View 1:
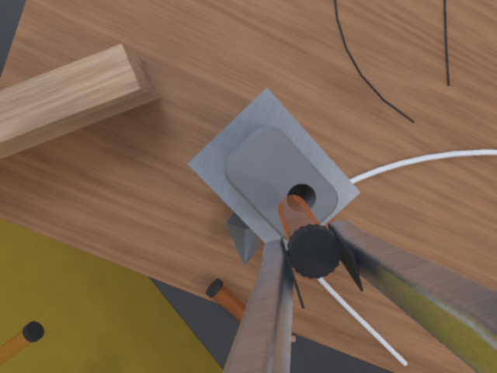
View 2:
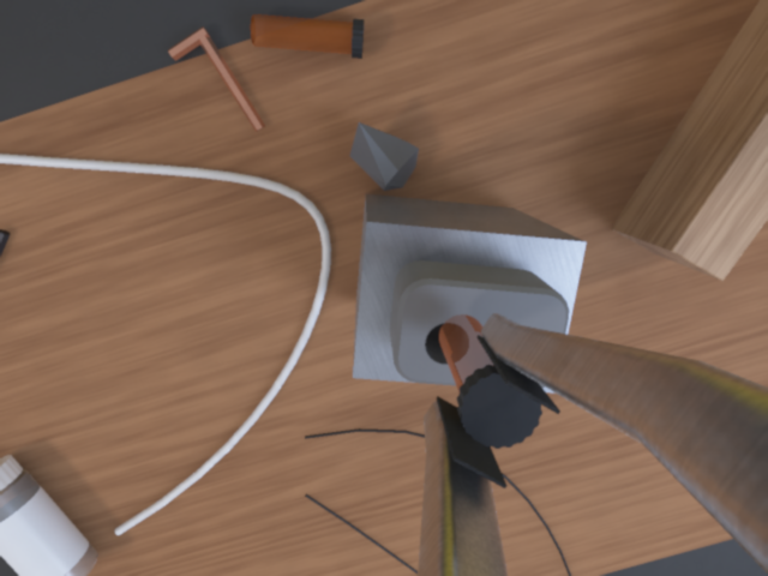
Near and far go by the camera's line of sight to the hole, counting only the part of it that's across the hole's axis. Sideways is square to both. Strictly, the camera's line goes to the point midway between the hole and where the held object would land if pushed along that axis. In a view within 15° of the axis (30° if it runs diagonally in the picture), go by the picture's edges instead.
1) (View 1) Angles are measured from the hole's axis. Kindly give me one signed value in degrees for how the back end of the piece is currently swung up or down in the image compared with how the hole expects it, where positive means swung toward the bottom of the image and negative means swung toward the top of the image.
+3°

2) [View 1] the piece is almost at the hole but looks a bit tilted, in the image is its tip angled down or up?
its tip is angled up.

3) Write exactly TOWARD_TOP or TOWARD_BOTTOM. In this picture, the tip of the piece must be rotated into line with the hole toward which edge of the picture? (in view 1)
TOWARD_BOTTOM

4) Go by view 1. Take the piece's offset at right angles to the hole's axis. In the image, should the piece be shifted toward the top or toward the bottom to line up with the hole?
Toward the top

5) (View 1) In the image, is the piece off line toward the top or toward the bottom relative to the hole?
Toward the bottom

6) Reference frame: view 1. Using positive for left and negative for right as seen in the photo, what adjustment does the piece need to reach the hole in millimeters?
-7 mm

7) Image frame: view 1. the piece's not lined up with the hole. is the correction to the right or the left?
to the right
